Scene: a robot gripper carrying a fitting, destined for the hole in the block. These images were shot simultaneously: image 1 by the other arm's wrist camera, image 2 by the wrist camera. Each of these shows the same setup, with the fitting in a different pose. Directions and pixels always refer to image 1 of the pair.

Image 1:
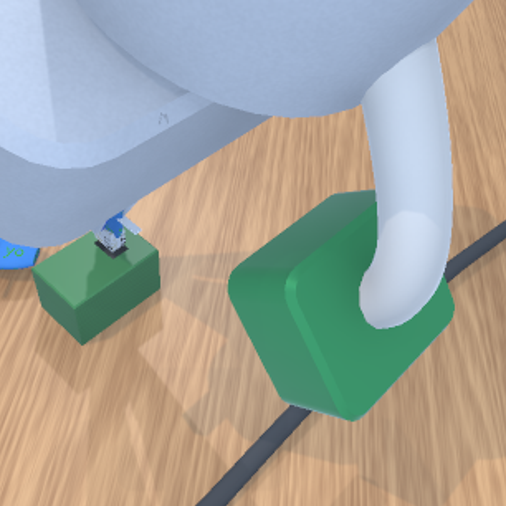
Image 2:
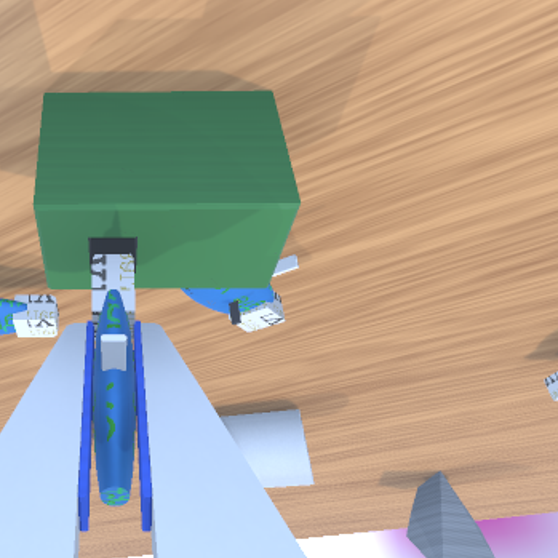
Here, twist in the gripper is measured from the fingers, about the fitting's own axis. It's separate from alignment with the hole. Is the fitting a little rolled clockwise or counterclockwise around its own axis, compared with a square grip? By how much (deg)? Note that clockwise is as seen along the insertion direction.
0°
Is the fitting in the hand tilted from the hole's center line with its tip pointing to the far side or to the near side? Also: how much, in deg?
0°
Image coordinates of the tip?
(110, 241)
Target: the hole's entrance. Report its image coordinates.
(111, 245)
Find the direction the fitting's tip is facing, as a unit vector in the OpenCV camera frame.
[-0.08, 0.66, 0.75]

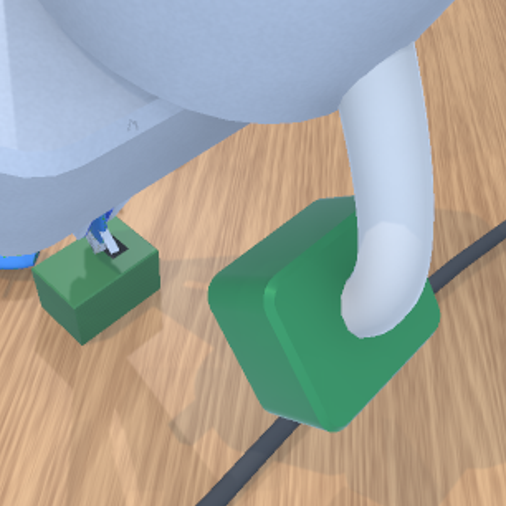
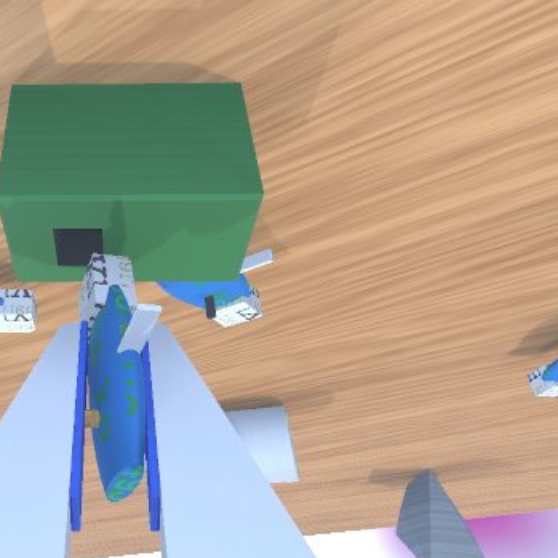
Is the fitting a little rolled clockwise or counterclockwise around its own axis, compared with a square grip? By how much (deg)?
Clockwise, 15°
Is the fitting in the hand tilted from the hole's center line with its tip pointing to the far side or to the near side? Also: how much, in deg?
Far side, 11°
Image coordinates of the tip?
(97, 241)
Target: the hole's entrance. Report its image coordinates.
(111, 245)
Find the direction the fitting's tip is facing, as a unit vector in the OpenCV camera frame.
[-0.14, 0.51, 0.85]

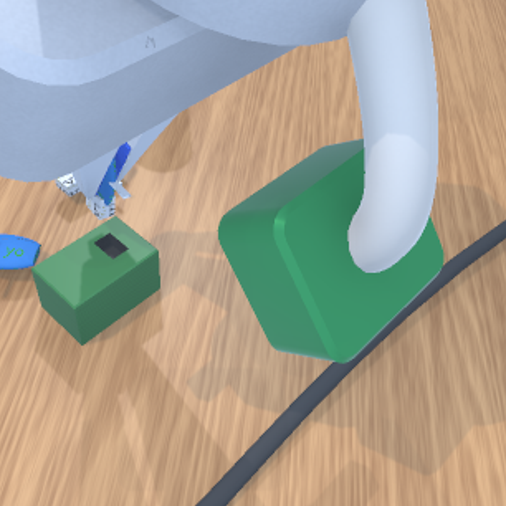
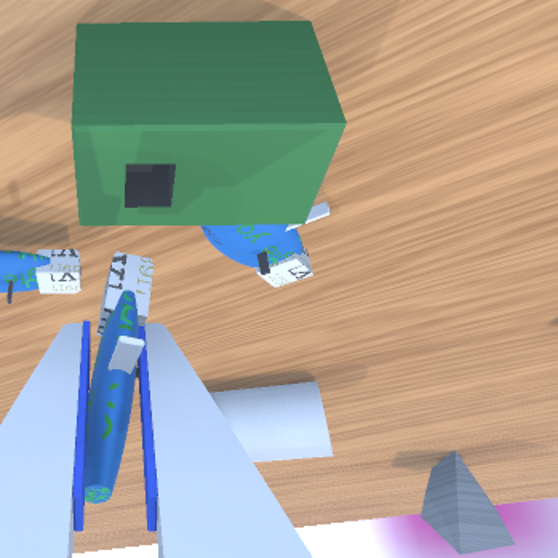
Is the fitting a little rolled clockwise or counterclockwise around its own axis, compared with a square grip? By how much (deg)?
Clockwise, 9°
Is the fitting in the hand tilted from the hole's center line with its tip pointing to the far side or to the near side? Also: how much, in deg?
Near side, 5°
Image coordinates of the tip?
(100, 211)
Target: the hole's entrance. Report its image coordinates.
(111, 245)
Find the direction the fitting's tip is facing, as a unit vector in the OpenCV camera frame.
[-0.18, 0.73, 0.66]

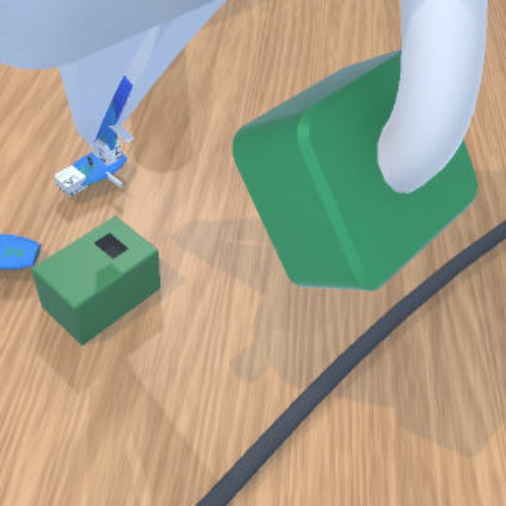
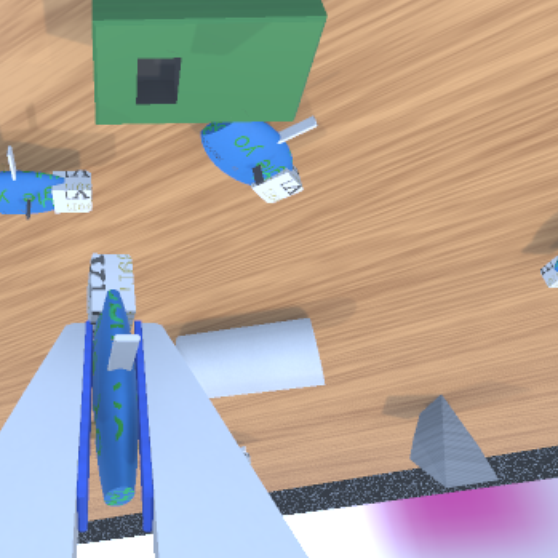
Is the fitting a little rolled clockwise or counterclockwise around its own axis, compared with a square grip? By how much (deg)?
Clockwise, 5°
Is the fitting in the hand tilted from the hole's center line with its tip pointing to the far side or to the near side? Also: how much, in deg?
Far side, 1°
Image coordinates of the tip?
(106, 156)
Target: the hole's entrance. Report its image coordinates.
(111, 245)
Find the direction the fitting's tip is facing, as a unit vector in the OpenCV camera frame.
[-0.06, 0.65, 0.76]

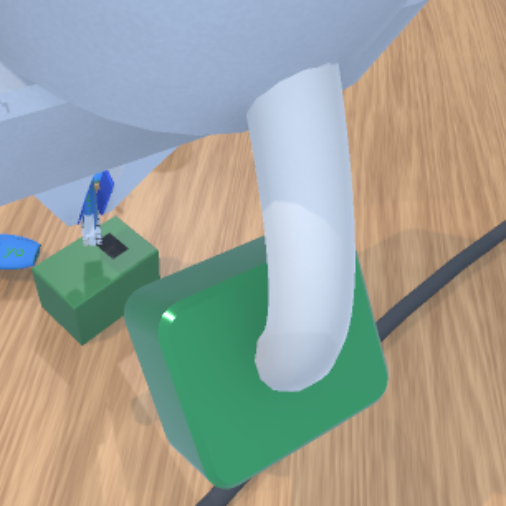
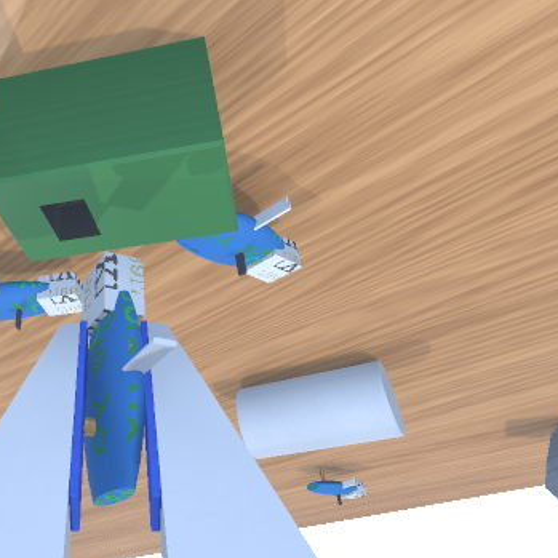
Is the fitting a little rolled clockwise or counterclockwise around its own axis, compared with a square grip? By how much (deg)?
Clockwise, 22°
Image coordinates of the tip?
(92, 236)
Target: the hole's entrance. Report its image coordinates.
(111, 245)
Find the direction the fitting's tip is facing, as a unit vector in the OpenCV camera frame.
[-0.10, 0.66, 0.74]
